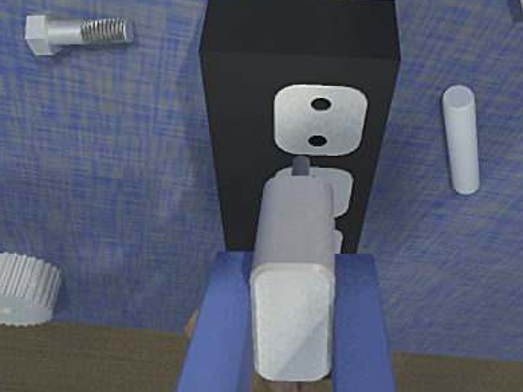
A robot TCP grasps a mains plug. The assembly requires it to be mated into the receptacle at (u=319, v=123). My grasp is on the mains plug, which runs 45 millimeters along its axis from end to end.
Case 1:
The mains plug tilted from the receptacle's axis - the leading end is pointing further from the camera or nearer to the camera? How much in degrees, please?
20 deg further
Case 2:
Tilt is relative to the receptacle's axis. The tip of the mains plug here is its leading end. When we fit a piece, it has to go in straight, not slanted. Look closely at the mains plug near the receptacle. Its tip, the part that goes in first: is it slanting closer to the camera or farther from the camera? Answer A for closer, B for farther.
B
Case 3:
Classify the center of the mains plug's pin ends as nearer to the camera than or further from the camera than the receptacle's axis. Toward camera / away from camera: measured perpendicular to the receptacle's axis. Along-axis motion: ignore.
nearer
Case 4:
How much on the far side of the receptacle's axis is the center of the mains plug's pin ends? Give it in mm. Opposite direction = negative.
-15.2
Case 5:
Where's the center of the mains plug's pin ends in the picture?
(301, 190)
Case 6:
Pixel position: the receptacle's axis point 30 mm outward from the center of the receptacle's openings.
(318, 205)
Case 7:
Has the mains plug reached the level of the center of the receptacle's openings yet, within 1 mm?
no
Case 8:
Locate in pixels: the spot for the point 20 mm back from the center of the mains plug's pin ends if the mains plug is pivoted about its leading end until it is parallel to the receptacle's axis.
(299, 260)
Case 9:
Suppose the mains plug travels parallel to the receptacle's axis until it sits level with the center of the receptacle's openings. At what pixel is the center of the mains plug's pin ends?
(304, 92)
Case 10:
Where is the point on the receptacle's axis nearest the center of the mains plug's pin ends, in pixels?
(318, 219)
